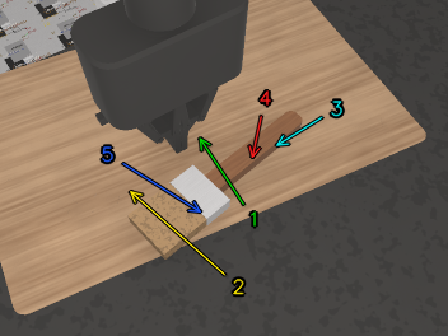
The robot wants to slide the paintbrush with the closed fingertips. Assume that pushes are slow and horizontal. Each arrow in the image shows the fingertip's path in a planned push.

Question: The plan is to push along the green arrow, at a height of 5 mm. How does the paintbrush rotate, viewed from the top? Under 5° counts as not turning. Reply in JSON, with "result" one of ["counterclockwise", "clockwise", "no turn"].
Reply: {"result": "counterclockwise"}
